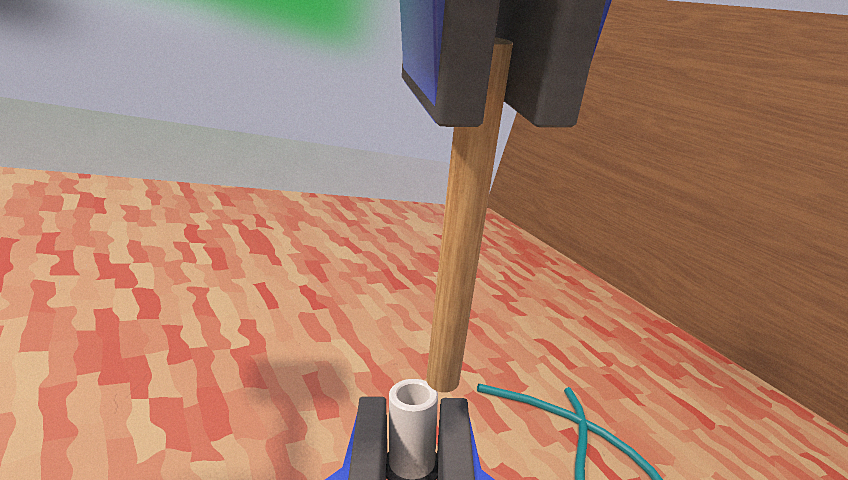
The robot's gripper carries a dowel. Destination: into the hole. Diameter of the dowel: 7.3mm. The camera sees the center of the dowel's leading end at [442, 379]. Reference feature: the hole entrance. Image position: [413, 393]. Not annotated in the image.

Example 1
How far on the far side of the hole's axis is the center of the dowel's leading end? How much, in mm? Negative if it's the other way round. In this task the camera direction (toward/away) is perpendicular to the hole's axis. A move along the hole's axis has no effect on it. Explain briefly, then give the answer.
Tip at [442, 379], hole at [413, 393]
Gap along the axis ≈ 9.5 mm
Pushed straight in, it lands at [441, 414]
Its miss has a component of 20.1 px toward the camera
Scale that way ≈ 2.88 px/mm
Offset = 20.1 / 2.88 = 7.0 mm
Answer: -7.0
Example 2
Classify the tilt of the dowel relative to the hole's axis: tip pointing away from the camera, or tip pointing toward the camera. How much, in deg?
Away, 9°
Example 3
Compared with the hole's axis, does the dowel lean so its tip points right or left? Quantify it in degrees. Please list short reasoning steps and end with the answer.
Tip at [442, 379]
50 mm back along its center line: [471, 166]
If it were straight, that would be at [453, 152]
The difference has a component of 16.0 px right
At about 5.72 px/mm, that's 16.0 / 5.72 = 2.8 mm
Its rear end leans asin(2.8 / 50) = 3° that way, so its tip points left
Answer: Left, 3°
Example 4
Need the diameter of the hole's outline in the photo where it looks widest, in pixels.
33 px
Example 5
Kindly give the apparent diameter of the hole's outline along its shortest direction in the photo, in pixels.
21 px
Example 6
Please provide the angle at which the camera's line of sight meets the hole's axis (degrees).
51°
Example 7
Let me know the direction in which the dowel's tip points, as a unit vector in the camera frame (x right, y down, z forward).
[-0.08, 0.86, 0.51]
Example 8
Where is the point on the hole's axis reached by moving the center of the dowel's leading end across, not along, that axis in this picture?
[414, 359]
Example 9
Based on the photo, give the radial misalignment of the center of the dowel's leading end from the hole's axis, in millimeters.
9.6 mm
